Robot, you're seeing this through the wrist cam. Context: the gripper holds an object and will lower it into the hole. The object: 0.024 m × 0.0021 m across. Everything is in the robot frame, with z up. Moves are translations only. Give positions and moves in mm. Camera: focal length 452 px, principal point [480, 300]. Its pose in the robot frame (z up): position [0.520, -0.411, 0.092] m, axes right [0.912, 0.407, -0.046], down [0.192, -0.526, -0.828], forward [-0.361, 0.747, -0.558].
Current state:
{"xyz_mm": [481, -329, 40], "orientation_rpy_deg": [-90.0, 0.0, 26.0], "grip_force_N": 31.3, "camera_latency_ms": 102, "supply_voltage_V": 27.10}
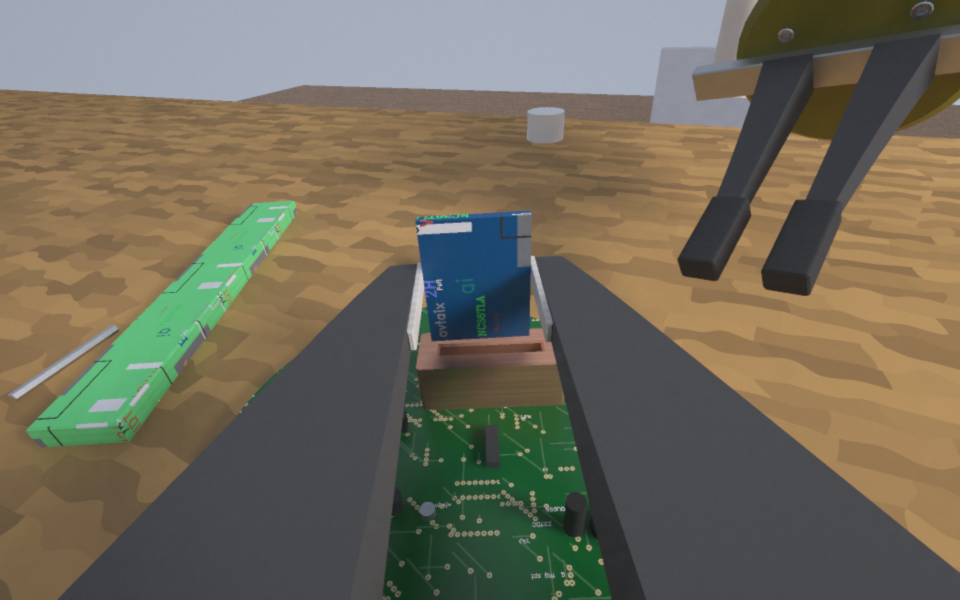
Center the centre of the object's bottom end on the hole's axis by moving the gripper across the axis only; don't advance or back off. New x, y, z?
[484, -329, 40]
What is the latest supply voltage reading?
27.10 V
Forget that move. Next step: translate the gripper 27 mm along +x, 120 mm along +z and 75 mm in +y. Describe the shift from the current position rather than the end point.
[27, 75, 120]
